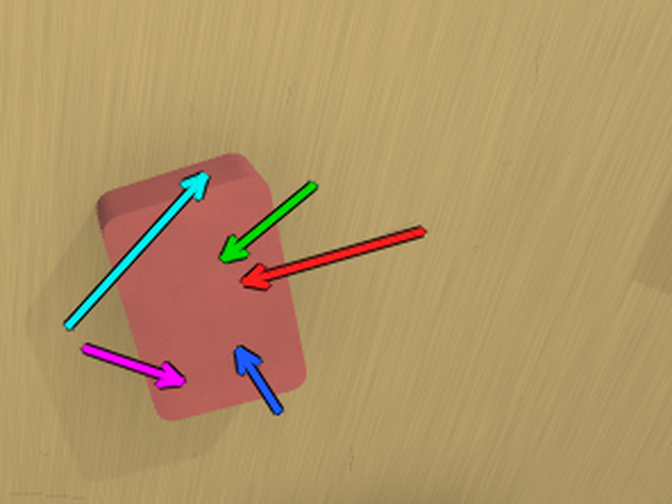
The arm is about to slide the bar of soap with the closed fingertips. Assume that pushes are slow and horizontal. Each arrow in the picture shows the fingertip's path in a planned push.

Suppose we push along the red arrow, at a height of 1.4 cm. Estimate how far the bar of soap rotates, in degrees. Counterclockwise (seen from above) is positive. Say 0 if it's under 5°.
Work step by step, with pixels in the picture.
The push goes from (421, 231) to (246, 281).
In the picture, it goes mostly left.
The center of mass is at (201, 292).
The push's line passes through the center of mass.
Pushing left, through the center of mass, slides it with almost no turn.
Answer: 0
